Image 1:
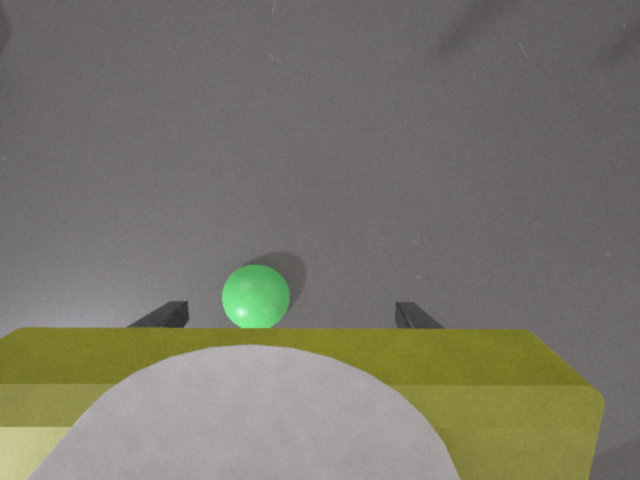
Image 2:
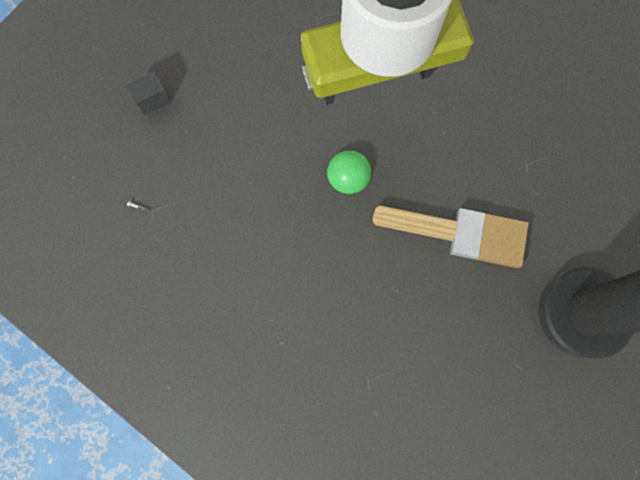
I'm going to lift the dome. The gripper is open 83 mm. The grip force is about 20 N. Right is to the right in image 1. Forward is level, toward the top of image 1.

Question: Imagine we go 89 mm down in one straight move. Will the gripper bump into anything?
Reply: No
